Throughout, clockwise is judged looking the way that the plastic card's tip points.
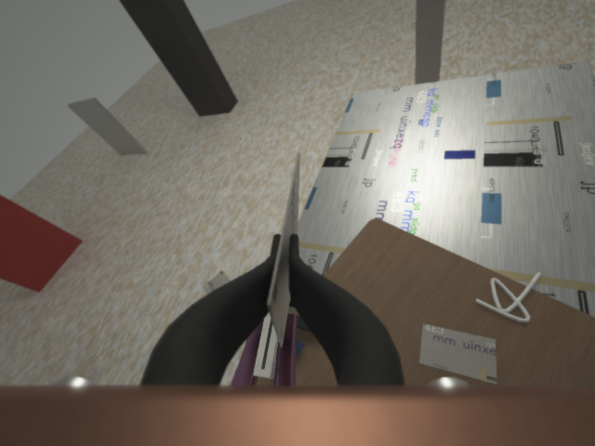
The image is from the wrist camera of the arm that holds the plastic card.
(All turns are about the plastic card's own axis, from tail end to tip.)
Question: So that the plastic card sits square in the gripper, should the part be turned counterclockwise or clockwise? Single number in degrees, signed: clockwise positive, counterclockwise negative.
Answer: -8

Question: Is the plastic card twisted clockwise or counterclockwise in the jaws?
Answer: clockwise
